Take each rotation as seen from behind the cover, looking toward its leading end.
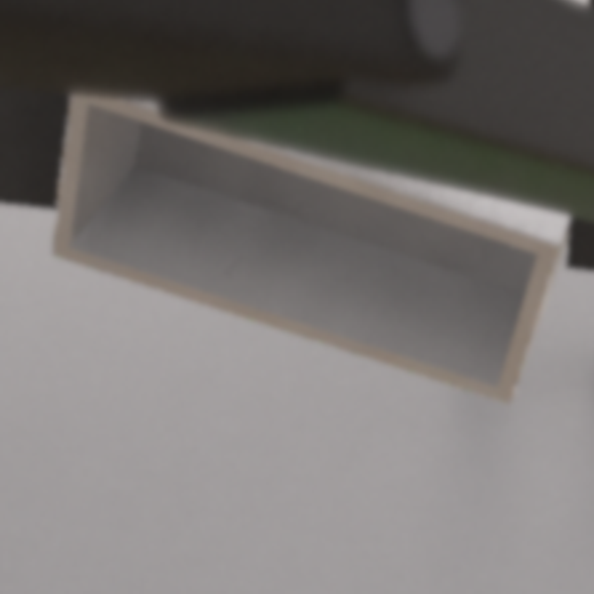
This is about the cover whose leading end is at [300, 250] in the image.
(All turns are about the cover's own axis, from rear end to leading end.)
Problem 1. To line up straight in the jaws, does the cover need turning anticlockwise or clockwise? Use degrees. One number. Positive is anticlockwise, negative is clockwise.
-13
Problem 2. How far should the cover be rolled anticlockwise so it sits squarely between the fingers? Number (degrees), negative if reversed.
-13
